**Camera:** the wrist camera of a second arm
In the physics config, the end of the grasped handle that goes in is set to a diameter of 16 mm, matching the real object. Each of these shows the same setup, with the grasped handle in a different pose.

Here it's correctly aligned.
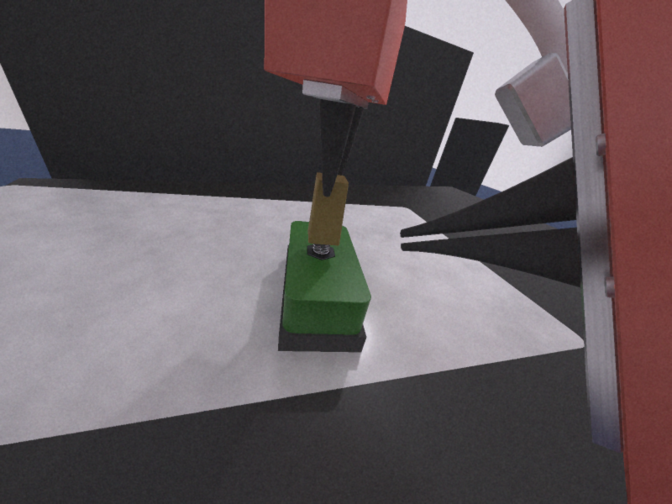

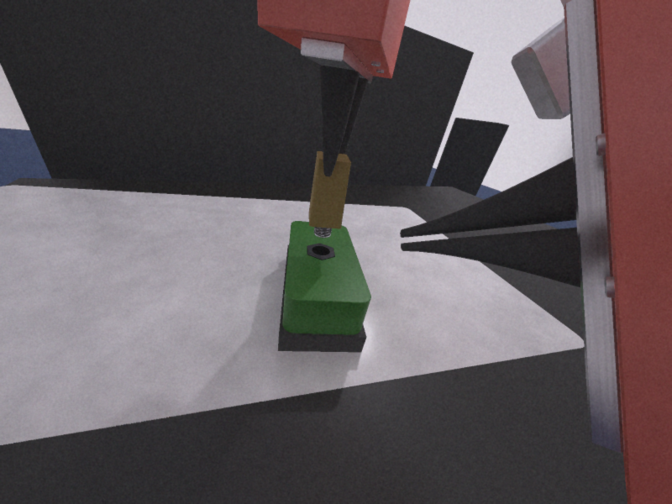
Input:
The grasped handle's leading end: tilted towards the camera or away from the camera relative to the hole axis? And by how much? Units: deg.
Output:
Away, 4.1°
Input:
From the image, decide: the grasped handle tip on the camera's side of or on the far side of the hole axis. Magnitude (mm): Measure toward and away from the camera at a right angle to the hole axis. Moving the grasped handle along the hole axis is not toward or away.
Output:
Far side, 2 mm
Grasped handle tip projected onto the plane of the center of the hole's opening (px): (320, 249)

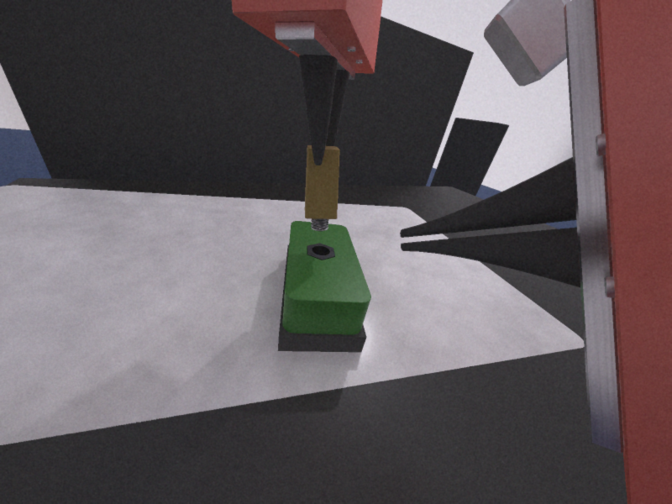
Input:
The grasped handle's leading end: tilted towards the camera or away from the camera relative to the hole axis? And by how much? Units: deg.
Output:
Towards, 1.5°
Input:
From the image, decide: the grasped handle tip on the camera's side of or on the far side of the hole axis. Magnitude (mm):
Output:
Far side, 5 mm
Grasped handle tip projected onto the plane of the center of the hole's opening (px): (316, 247)
